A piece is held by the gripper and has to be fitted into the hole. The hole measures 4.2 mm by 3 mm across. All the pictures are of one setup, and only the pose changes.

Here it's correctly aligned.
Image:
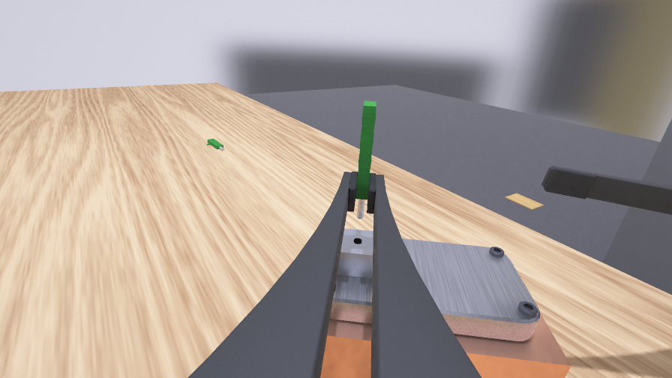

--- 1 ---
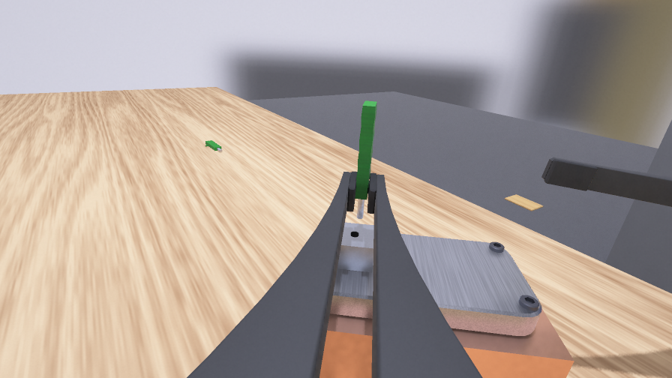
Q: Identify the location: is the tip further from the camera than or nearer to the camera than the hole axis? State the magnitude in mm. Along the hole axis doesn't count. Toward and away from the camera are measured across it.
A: 1.3 mm further

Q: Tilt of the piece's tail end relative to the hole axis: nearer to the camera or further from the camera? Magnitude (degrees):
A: 1° nearer

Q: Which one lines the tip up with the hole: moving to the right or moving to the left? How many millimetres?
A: 1.4 mm left

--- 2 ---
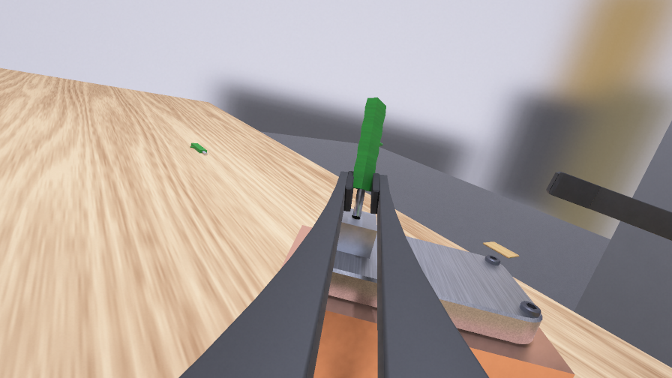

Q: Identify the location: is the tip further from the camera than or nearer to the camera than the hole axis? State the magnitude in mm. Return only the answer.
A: 1.2 mm nearer

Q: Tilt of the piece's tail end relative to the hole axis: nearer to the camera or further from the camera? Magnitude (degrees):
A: 19° further

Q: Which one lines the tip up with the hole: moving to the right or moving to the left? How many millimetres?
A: 0.1 mm left

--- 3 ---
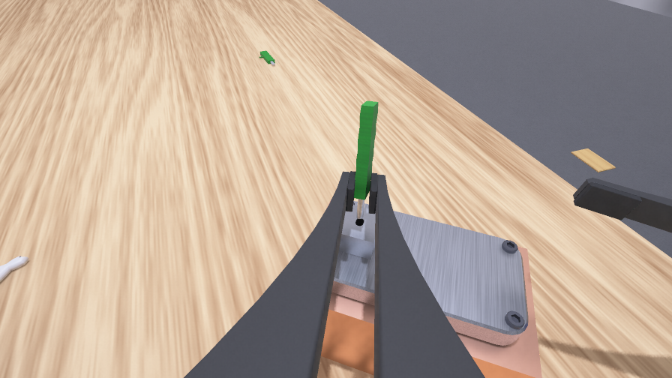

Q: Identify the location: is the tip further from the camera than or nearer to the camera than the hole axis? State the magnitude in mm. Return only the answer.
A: 2.9 mm nearer

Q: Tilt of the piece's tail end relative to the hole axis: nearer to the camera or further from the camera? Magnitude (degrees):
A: 17° further

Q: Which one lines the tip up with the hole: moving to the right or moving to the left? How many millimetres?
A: 0.2 mm right

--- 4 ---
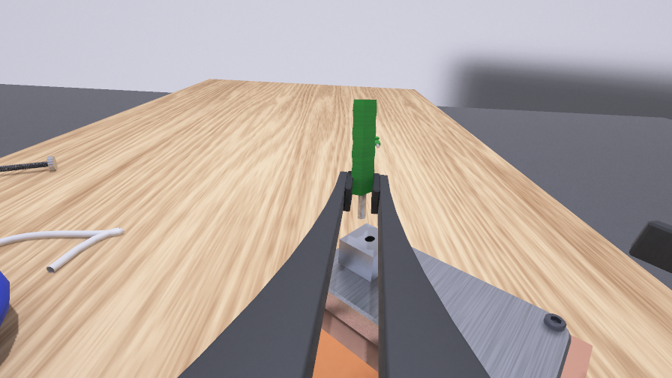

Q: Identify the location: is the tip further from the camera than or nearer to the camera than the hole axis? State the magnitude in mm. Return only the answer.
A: 2.6 mm further

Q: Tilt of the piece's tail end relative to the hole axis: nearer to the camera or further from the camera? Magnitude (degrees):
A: 11° further

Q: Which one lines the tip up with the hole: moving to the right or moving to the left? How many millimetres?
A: 3.9 mm right

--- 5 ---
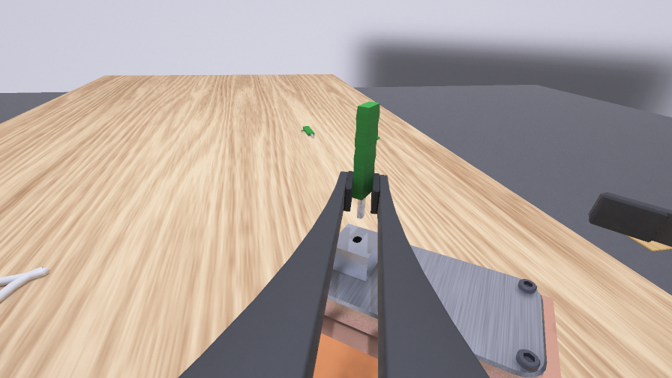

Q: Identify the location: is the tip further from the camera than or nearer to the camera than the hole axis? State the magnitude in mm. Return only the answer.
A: 4.1 mm further

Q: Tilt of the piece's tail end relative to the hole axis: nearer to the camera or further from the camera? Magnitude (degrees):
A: 0°

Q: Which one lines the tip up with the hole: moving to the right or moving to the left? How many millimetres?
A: 0.6 mm left

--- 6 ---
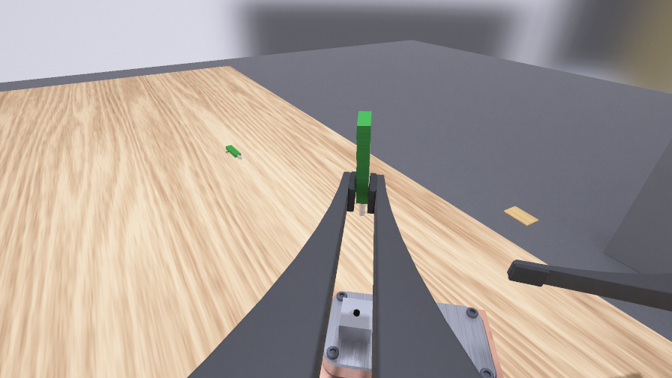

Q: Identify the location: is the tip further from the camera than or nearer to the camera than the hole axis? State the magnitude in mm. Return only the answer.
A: 1.7 mm nearer

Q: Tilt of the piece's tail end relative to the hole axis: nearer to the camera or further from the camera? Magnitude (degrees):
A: 11° nearer

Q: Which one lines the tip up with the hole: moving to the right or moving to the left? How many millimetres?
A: 0.8 mm right

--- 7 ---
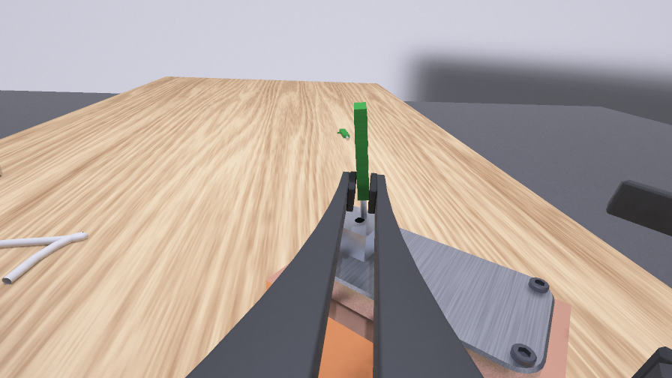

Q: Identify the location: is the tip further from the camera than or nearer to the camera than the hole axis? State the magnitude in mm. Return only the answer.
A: 2.6 mm further

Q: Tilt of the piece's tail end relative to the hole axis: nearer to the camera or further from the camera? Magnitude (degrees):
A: 4° nearer

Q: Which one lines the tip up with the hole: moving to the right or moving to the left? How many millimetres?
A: 1.5 mm left
